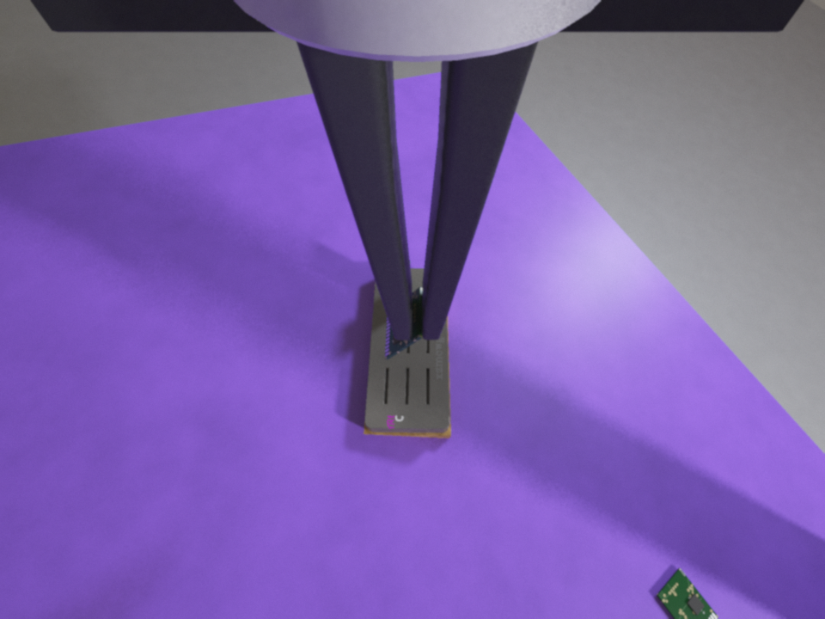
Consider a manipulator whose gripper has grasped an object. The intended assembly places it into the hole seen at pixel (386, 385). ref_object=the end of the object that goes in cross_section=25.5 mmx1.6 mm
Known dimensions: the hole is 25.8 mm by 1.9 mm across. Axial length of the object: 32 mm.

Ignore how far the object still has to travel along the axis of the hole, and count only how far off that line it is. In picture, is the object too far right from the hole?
Yes
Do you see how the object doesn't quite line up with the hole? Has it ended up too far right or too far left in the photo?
It's ended up too far right.
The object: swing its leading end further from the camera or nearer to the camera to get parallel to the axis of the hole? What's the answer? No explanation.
nearer
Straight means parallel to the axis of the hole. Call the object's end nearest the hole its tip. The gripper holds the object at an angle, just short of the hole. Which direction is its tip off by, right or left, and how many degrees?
Left, 31 degrees
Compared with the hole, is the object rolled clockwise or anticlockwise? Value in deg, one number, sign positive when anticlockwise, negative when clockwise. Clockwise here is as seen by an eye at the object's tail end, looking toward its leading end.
1
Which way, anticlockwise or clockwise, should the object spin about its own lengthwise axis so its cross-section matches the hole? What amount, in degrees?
clockwise, 1 deg
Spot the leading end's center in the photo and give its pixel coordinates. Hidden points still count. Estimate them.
(387, 336)
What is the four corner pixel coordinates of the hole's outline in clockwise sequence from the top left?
(385, 367), (388, 368), (386, 403), (383, 403)
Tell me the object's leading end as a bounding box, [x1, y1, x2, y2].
[384, 313, 389, 359]
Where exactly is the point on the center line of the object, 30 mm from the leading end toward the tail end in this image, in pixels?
(418, 313)
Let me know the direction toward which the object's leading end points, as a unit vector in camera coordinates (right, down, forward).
[-0.53, 0.38, 0.76]
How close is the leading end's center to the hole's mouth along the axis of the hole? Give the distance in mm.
81.4 mm
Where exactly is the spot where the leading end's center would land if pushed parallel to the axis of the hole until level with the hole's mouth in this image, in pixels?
(395, 387)
